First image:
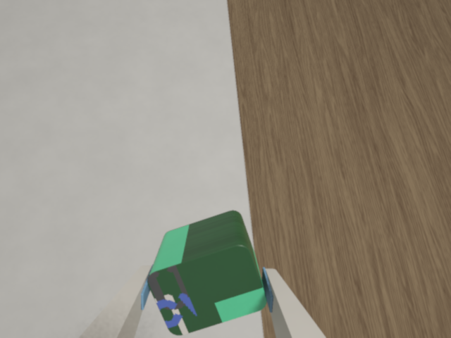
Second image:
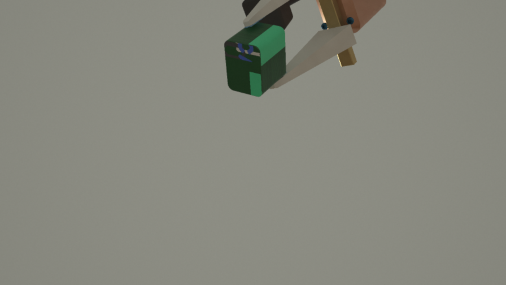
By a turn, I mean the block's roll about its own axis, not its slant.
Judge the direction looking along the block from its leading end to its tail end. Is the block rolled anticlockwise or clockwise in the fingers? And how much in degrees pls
22° clockwise
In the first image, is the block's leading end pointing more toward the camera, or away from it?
Away
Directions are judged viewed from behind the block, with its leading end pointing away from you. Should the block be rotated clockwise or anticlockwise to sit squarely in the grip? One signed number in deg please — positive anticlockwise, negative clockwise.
-22
